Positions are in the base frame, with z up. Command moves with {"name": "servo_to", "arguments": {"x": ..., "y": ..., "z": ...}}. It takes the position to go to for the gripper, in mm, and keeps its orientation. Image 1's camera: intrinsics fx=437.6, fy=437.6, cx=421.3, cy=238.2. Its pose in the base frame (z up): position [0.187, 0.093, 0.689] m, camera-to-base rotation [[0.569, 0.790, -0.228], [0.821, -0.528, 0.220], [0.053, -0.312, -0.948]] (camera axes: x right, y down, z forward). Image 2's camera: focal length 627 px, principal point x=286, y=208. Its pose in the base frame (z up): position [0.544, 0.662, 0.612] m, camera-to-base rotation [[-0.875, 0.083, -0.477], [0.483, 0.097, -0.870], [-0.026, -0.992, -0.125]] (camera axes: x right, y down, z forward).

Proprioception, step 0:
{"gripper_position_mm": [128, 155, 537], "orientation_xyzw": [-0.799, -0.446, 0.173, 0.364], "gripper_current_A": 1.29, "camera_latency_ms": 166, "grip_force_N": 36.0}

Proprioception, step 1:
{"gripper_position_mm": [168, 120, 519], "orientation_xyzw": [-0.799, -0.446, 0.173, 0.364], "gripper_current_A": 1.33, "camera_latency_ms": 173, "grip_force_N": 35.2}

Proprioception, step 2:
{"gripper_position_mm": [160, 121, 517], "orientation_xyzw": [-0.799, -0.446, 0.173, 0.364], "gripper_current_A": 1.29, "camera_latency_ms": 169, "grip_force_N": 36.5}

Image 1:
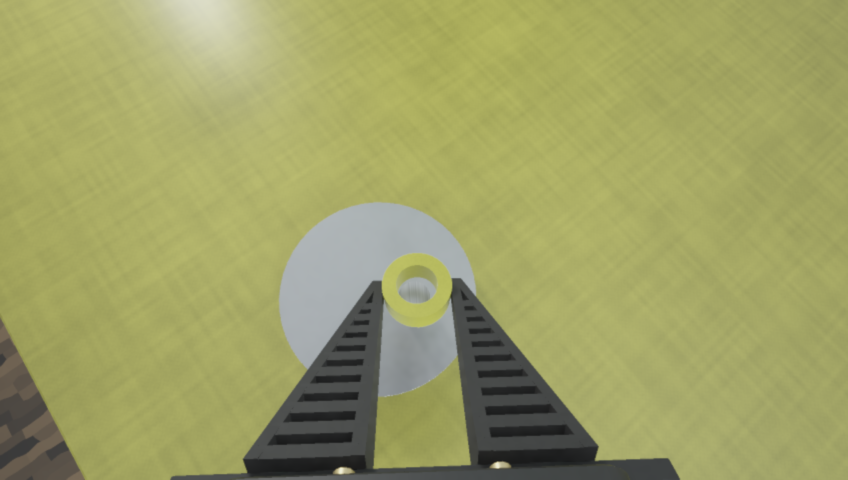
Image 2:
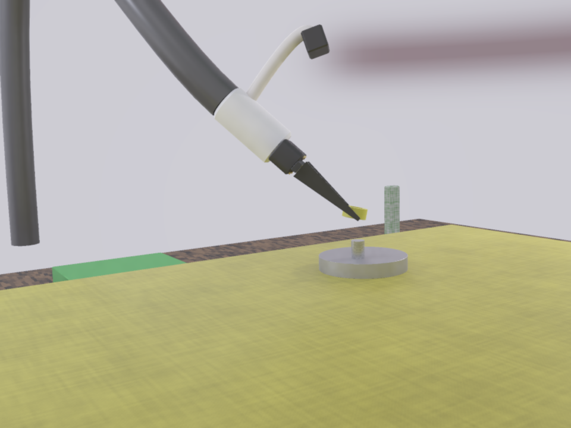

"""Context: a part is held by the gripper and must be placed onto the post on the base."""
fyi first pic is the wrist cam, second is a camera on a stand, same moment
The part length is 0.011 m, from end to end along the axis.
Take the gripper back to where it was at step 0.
{"name": "servo_to", "arguments": {"x": 128, "y": 155, "z": 537}}
